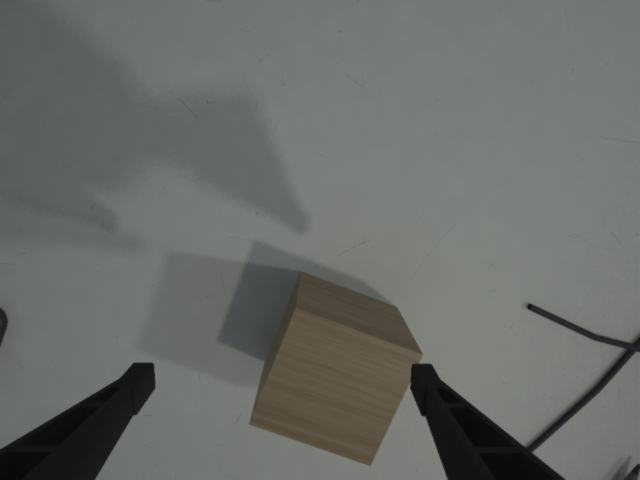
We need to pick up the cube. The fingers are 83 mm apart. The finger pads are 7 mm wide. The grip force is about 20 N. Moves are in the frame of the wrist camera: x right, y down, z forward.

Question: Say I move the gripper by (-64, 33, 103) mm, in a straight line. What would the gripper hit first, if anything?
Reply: The cube

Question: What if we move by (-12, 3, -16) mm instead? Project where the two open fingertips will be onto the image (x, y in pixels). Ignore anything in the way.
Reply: (92, 403) and (380, 404)

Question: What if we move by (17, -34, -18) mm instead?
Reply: (191, 273) and (483, 275)

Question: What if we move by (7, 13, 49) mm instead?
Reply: (214, 368) and (402, 369)

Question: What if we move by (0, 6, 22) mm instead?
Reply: (178, 372) and (397, 373)

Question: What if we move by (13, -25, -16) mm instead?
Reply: (179, 305) and (467, 307)

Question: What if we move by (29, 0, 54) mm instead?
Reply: (265, 337) and (448, 337)

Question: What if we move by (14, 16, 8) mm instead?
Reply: (206, 413) and (446, 414)
